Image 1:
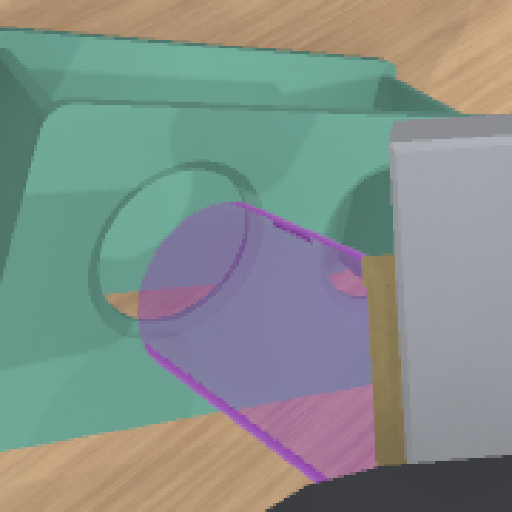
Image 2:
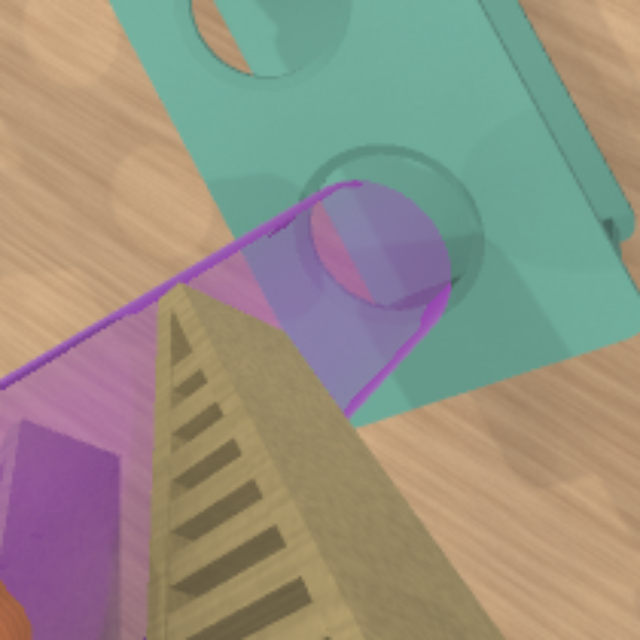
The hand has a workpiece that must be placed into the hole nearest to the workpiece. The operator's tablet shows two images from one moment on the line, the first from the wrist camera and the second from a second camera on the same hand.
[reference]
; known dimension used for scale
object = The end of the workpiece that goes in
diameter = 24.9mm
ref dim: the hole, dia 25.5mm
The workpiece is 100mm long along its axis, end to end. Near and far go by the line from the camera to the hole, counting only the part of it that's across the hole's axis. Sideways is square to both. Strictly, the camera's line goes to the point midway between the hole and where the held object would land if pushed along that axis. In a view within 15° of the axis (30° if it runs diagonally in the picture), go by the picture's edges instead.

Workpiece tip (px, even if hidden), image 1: (211, 283)
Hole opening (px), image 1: (181, 249)
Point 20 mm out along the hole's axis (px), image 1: (230, 307)
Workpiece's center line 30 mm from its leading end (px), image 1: (325, 349)
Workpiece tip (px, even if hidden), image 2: (368, 262)
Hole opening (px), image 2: (385, 236)
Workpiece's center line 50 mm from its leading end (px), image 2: (186, 409)
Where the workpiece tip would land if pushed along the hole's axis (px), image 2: (385, 235)
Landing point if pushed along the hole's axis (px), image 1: (181, 248)

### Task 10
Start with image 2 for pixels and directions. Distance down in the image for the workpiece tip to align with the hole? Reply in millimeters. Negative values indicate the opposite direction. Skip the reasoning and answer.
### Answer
0.1

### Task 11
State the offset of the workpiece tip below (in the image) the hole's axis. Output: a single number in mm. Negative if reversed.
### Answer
-0.1

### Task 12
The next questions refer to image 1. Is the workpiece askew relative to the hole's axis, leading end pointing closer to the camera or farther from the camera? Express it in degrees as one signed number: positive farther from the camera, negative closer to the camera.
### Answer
2.5

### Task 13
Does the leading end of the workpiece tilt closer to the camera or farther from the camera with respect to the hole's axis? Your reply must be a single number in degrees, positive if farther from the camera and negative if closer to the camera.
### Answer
2.5
